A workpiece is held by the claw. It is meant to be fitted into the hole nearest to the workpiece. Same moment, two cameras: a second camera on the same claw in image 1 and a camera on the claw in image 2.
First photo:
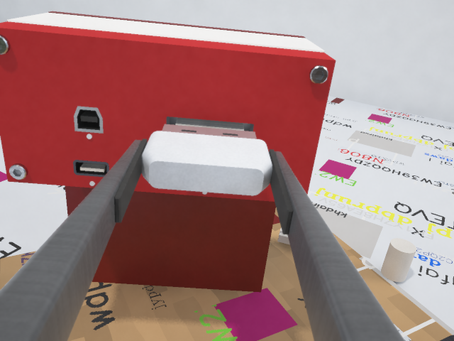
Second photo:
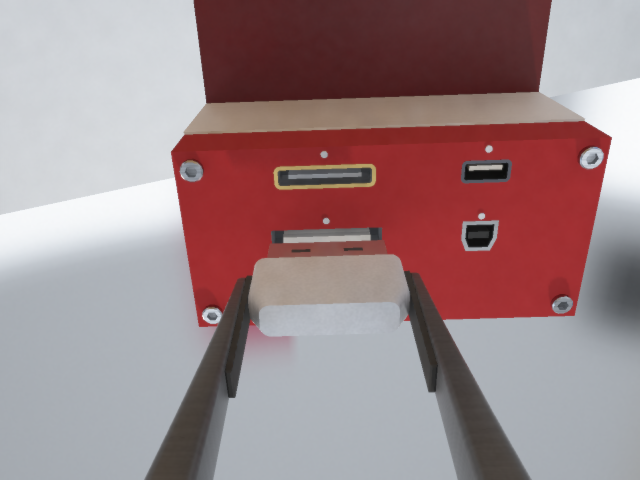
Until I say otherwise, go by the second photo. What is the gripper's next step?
It's lined up and straight, so guide it straight in.
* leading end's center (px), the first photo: [209, 137]
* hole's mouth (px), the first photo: [209, 130]
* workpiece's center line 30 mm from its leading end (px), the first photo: [206, 172]
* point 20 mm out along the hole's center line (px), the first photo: [208, 149]
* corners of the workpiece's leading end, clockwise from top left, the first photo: [164, 123], [255, 131], [252, 150], [163, 143]
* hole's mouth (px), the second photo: [326, 240]
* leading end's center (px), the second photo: [327, 253]
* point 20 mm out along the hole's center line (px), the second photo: [327, 273]
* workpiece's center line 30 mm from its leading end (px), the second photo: [329, 310]
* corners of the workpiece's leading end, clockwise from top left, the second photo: [269, 243], [384, 239], [383, 262], [271, 266]
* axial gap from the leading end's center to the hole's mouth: 8 mm
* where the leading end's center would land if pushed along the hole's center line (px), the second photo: [326, 240]
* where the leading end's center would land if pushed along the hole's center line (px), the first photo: [209, 130]
